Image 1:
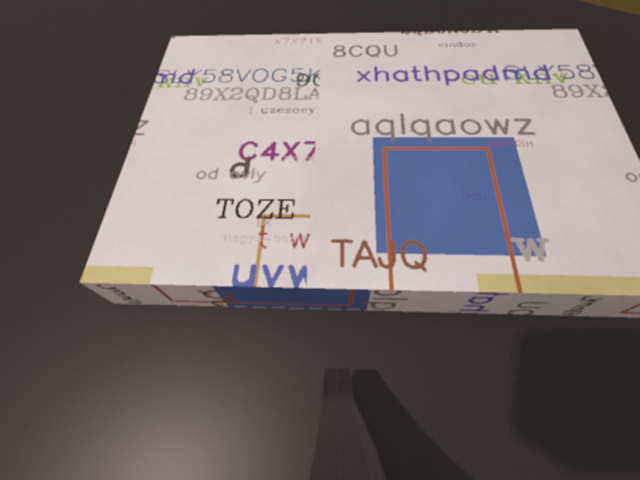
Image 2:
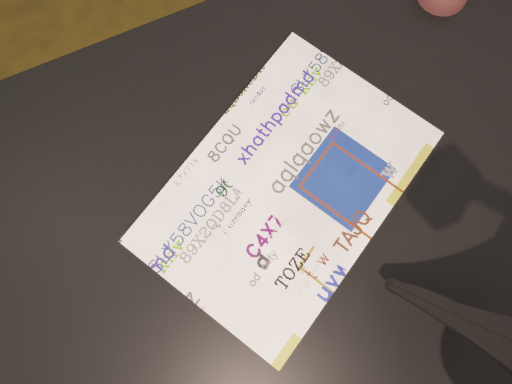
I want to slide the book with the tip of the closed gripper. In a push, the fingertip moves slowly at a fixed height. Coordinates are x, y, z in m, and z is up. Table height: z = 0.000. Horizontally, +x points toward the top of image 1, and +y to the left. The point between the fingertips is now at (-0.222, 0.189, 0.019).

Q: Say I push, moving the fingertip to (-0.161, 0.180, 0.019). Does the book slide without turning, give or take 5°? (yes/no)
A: yes

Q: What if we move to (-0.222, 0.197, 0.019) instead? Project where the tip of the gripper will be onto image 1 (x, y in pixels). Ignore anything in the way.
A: (313, 376)

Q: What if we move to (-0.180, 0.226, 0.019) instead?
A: (238, 263)

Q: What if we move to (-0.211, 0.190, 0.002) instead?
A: (333, 354)

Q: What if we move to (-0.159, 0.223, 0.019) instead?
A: (250, 218)

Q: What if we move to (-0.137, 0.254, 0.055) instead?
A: (149, 113)
